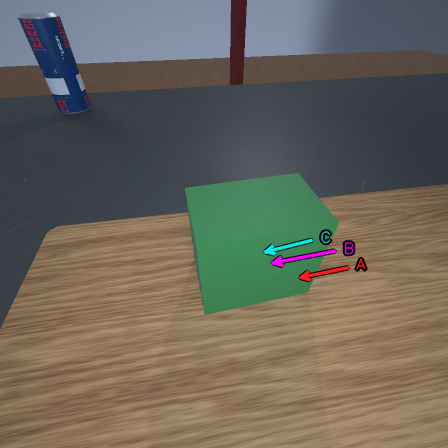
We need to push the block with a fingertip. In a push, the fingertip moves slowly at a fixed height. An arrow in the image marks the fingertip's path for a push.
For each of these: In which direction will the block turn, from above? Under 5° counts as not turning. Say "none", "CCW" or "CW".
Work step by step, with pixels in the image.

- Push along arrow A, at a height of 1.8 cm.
Center of mass: (251, 244)
Path: (347, 267) to (300, 277)
Looking along the push, its line passes 2.2 cm left of the center of mass.
Pushing on the left turns it clockwise.
Answer: CW
